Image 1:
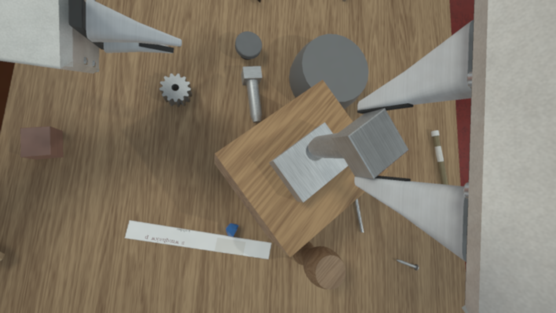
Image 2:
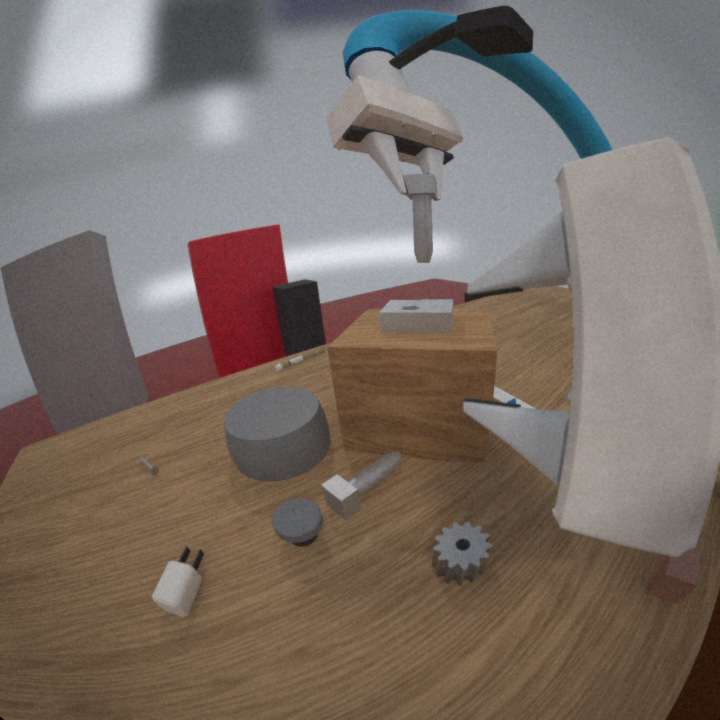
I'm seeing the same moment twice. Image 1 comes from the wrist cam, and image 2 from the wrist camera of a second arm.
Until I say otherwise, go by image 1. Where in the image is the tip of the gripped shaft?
(314, 147)
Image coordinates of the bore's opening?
(315, 151)
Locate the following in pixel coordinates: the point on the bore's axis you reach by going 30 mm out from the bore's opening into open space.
(329, 146)
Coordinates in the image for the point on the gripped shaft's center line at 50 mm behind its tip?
(352, 144)
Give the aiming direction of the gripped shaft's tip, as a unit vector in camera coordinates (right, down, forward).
[-0.25, 0.01, 0.97]
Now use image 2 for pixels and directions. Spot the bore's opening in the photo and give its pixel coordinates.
(410, 307)
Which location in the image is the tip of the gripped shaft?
(423, 262)
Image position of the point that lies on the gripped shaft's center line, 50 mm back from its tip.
(422, 203)
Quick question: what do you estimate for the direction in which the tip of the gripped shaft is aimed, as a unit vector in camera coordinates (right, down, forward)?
[0.03, 0.96, 0.28]
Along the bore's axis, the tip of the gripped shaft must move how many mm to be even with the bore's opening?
40.6 mm
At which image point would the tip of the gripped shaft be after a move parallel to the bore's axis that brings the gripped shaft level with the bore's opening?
(426, 309)
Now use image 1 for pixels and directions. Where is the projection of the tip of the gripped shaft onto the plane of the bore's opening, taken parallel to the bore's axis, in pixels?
(297, 154)
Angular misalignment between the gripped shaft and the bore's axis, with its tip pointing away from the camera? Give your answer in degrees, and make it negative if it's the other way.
0
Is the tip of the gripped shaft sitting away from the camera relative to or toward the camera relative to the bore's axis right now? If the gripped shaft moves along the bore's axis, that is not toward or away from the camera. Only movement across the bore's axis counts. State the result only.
toward
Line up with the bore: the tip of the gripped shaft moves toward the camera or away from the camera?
away
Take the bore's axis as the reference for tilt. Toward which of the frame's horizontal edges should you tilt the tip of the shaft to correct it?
Toward the bottom edge
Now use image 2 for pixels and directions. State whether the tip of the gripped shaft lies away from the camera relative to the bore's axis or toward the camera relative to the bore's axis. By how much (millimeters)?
toward, 9.8 mm
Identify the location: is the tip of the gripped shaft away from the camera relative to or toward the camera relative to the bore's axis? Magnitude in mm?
toward, 9.8 mm
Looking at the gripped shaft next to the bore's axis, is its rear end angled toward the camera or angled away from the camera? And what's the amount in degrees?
away, 7°
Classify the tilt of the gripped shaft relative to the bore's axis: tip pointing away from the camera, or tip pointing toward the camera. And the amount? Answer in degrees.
toward, 7°
